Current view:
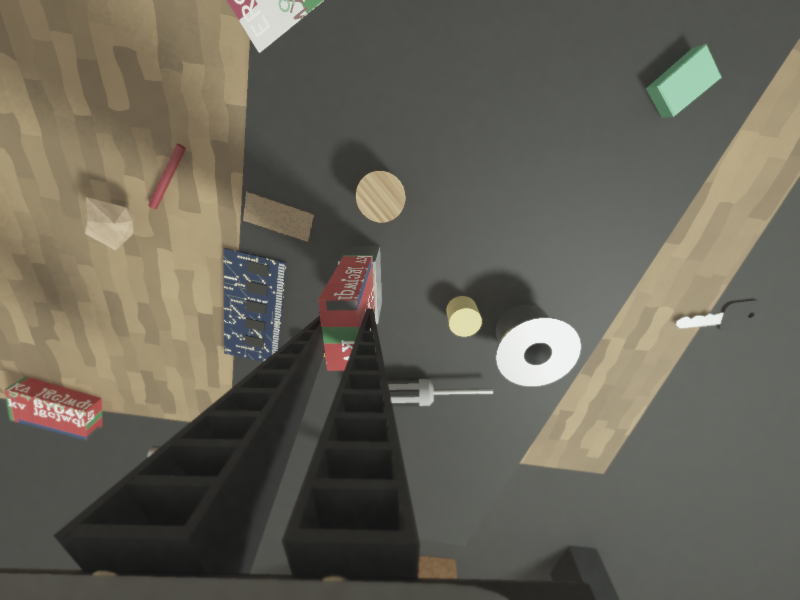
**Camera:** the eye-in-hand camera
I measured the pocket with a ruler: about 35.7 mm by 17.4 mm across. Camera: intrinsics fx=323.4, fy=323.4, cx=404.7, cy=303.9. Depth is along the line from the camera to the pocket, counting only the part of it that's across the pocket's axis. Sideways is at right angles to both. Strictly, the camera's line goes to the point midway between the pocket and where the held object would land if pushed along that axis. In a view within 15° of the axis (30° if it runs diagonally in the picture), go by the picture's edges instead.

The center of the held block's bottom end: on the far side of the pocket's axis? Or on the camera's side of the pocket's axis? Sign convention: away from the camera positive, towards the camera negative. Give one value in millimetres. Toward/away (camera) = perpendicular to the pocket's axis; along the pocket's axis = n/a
-6
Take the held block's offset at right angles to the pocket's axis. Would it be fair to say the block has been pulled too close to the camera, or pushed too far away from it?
pulled
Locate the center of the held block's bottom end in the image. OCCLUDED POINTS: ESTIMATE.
[360, 284]
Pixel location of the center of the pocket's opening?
[358, 294]
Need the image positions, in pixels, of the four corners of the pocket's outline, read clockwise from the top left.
[340, 263], [372, 263], [375, 322], [345, 321]
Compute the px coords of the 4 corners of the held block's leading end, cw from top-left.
[344, 254], [372, 255], [374, 310], [348, 310]
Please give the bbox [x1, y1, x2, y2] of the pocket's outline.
[340, 263, 375, 322]
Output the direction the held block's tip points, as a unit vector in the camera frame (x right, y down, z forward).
[0.01, -0.44, 0.90]
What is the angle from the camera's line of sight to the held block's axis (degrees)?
24°
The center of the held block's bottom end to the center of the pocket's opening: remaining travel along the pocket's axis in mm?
0 mm
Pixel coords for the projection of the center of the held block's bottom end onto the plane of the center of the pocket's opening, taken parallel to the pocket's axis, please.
[360, 283]
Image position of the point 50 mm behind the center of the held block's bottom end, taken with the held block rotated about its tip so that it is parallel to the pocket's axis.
[342, 331]
